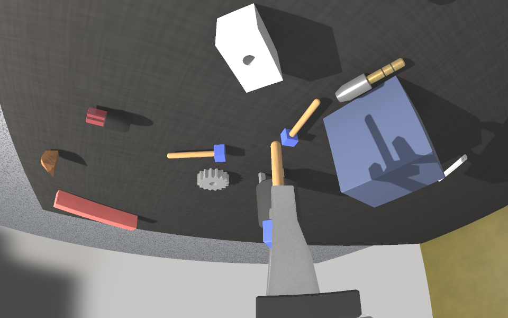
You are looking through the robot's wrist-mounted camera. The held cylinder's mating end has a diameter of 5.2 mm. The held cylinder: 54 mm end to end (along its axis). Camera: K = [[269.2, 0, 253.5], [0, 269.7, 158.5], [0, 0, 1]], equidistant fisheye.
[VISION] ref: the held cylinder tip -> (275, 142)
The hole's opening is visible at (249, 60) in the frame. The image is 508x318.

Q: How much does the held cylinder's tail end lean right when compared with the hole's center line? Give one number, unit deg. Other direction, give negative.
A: -3

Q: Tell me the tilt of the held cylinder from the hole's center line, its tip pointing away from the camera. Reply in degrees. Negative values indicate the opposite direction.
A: +7

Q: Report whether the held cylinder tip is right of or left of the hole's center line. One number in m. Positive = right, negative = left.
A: +0.008

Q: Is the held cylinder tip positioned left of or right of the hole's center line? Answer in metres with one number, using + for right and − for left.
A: +0.008

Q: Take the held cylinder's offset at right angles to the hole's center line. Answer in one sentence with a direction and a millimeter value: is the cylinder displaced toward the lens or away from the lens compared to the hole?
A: It is displaced 29 mm away from the lens.

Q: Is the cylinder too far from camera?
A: Yes

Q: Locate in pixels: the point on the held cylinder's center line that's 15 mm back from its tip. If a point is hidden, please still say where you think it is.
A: (277, 166)

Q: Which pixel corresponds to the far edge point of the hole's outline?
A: (250, 65)

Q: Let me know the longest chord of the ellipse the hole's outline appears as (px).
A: 13

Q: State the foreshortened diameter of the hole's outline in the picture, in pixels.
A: 10

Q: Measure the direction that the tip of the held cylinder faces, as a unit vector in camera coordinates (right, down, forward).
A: [0.00, -0.79, 0.61]

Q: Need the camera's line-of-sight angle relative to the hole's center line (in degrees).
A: 38

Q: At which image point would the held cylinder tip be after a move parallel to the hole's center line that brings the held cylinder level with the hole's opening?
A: (269, 96)

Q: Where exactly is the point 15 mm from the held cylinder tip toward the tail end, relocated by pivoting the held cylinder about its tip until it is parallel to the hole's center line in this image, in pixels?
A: (278, 167)
